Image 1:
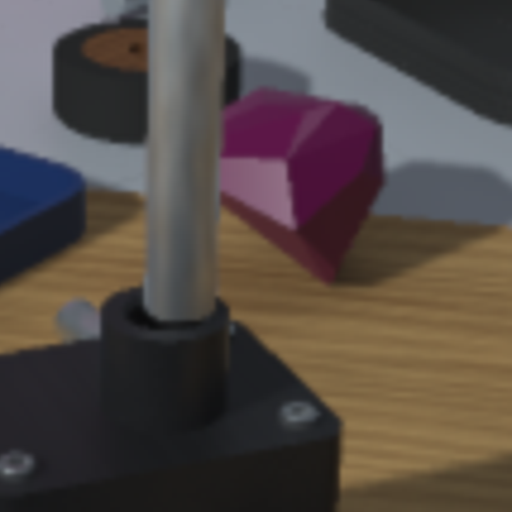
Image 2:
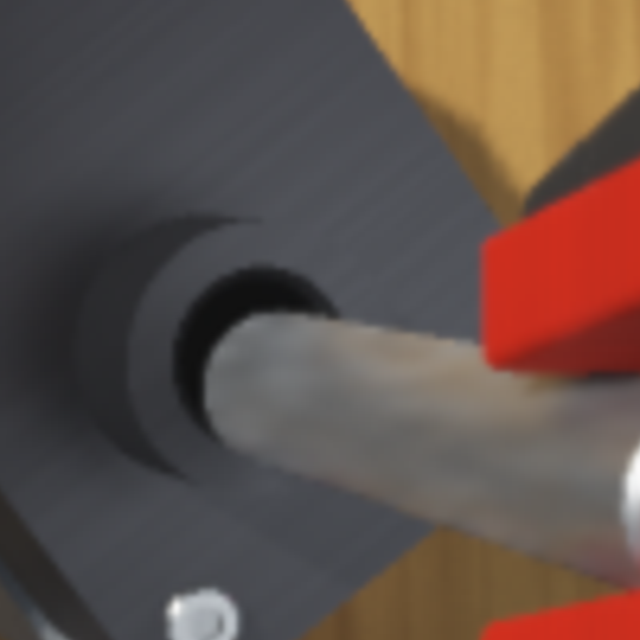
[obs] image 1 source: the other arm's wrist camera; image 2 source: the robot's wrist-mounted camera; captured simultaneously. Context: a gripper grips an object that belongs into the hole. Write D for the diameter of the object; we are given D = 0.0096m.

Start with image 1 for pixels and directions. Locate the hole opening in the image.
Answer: (165, 311)
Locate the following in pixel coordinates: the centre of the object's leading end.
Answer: (180, 308)
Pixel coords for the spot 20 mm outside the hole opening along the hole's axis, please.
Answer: (168, 172)
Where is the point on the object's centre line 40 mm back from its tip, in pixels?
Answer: (187, 24)
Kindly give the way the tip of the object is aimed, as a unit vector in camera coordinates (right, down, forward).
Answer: [0.00, 0.90, 0.44]
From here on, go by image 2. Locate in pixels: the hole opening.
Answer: (260, 359)
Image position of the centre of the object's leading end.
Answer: (275, 387)
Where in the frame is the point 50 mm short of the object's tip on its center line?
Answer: (565, 462)
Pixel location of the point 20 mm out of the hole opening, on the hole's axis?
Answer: (364, 380)
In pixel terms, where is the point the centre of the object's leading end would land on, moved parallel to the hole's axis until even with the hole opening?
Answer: (274, 387)
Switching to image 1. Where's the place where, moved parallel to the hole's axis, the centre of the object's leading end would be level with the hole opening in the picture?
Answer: (180, 310)
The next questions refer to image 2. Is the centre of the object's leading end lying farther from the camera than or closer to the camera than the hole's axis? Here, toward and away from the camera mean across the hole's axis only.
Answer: farther
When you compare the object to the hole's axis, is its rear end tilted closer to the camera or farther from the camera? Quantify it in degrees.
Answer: closer, 1°
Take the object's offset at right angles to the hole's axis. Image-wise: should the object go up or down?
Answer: Up
